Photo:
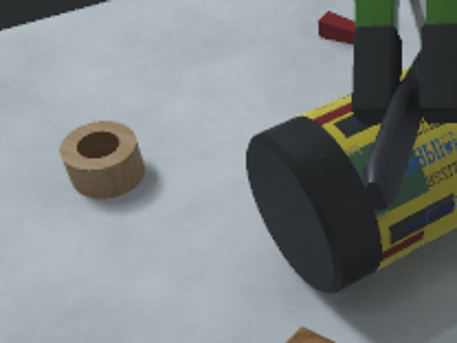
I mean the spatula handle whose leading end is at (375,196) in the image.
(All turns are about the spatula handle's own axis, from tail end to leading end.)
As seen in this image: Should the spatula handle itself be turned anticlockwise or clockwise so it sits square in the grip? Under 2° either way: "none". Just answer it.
Clockwise
